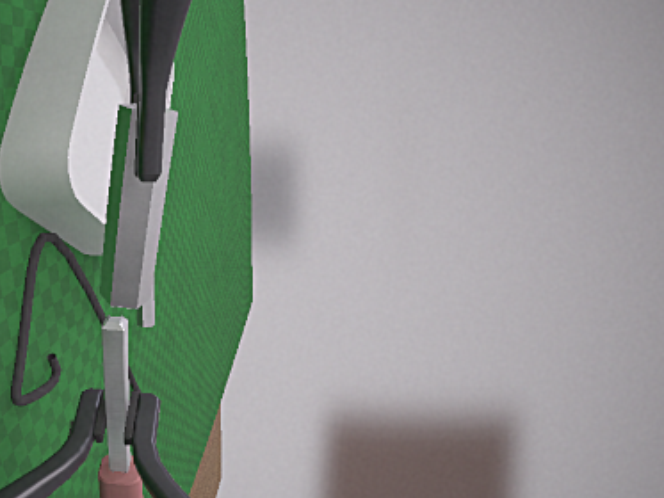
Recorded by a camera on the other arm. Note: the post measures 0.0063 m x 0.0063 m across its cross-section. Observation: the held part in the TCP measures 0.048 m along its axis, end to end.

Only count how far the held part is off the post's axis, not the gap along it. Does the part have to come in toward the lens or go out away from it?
out
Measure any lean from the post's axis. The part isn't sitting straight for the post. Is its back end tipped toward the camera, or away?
Toward
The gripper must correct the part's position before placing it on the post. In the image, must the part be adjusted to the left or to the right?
To the left
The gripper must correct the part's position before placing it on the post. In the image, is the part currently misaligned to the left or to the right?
To the right
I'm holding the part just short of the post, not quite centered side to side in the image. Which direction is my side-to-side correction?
Leftward.
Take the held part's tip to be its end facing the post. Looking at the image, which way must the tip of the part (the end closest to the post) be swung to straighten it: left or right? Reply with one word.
right
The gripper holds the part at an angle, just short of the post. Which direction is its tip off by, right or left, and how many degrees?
Left, 5 degrees
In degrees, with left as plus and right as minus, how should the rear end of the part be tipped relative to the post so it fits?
+5°
